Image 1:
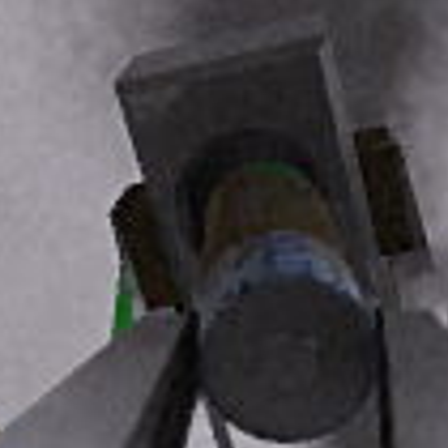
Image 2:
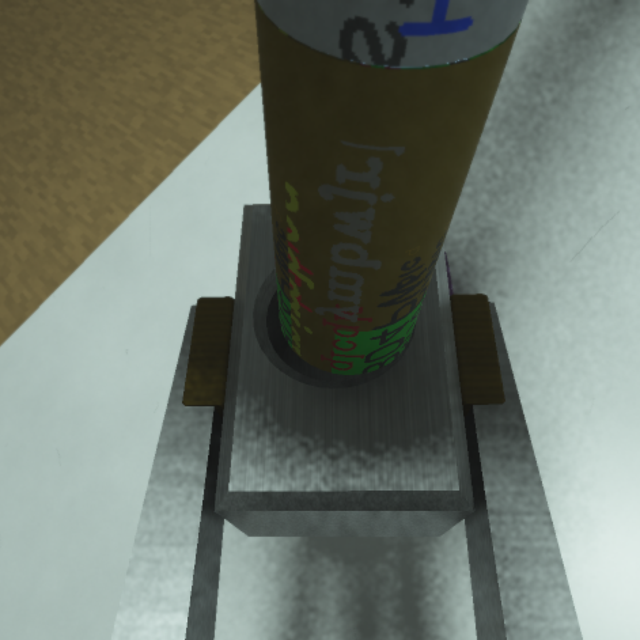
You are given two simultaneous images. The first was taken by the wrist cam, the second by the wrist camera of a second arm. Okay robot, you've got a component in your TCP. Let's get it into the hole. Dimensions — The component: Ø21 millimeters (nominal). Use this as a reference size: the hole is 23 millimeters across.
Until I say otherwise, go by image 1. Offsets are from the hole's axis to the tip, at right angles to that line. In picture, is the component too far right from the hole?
Yes
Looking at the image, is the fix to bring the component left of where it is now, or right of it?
The fix is to bring it left.
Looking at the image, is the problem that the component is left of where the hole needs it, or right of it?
It's right of it.
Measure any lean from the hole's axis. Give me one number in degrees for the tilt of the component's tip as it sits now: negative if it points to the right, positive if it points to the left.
+3°
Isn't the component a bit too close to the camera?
No
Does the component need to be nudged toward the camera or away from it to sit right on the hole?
Toward it
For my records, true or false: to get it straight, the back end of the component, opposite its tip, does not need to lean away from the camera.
False
